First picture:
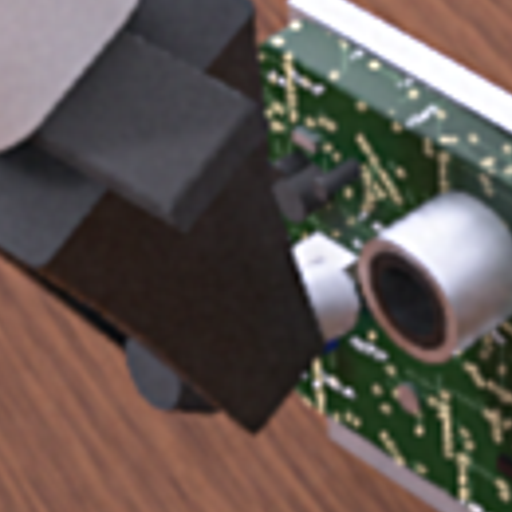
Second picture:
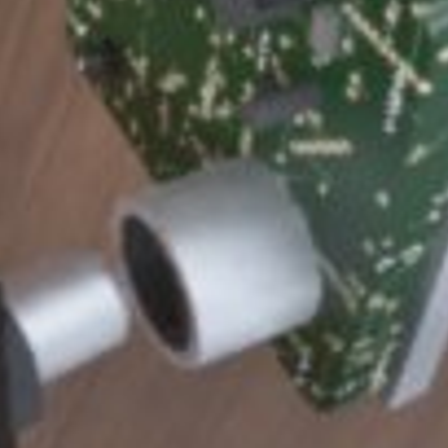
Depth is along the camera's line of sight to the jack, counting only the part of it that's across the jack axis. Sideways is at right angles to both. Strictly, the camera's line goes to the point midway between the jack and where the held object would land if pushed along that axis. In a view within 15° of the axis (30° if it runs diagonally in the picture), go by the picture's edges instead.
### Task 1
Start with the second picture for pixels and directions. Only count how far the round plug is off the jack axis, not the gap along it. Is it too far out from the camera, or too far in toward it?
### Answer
Too far in toward the camera, 7 mm.
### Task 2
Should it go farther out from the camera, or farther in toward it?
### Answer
Farther out from the camera, 7 mm.
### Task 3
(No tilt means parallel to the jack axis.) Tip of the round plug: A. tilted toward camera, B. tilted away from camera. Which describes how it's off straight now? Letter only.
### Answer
B
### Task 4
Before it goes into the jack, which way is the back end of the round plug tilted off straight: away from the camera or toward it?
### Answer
The back end is tilted 7° toward the camera.
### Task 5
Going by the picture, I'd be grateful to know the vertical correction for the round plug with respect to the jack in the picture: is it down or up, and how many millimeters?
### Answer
Down, 1 mm
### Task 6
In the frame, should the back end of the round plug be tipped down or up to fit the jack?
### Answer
up
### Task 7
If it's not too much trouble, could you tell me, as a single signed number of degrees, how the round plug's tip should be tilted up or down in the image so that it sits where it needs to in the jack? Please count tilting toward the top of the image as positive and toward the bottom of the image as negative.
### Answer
-8°
